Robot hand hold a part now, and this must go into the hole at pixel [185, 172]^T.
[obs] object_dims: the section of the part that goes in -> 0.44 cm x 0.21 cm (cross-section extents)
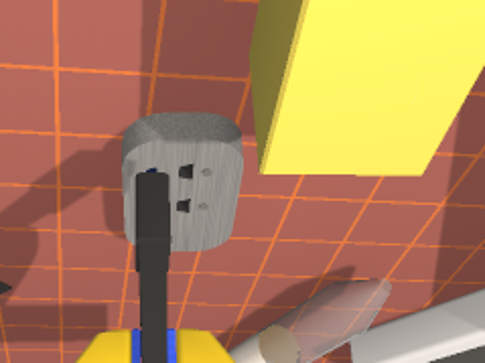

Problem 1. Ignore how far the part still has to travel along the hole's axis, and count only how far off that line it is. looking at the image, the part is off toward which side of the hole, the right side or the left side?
the left side
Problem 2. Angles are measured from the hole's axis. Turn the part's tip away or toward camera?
toward
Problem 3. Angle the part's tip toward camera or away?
toward
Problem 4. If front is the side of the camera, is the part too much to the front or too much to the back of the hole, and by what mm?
Too much to the front, 6.6 mm.
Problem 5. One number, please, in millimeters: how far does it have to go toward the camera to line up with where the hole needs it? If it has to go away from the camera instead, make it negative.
-6.6 mm
